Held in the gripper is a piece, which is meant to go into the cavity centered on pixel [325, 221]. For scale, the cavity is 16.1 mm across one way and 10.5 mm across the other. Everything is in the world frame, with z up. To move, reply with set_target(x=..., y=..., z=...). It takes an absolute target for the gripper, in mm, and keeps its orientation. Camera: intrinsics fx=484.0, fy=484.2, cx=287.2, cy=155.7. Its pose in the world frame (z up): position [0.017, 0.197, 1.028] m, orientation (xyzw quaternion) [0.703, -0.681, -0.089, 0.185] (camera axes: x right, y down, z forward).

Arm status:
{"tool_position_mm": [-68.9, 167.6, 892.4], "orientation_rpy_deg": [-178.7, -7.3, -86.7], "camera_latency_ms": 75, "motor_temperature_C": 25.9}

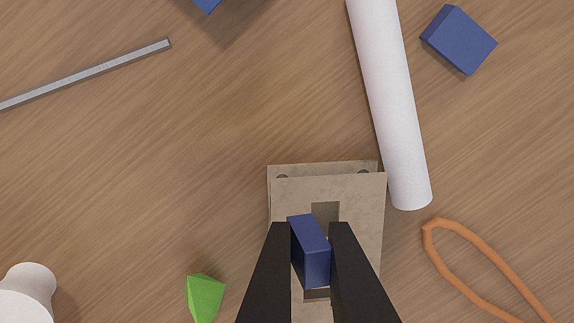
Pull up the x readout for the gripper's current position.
-68.9 mm

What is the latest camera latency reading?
75 ms

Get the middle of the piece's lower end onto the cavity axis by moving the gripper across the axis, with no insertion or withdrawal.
set_target(x=-70.5, y=156.1, z=892.4)
